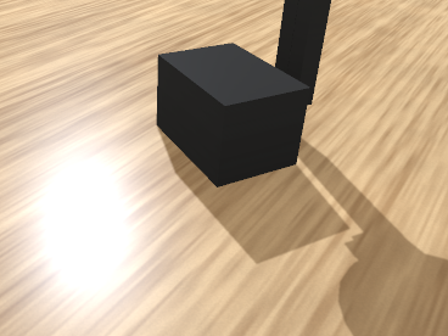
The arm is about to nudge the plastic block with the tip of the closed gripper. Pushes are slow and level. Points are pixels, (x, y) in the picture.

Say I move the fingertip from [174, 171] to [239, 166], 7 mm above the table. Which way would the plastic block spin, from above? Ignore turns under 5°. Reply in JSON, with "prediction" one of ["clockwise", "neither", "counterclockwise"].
{"prediction": "counterclockwise"}
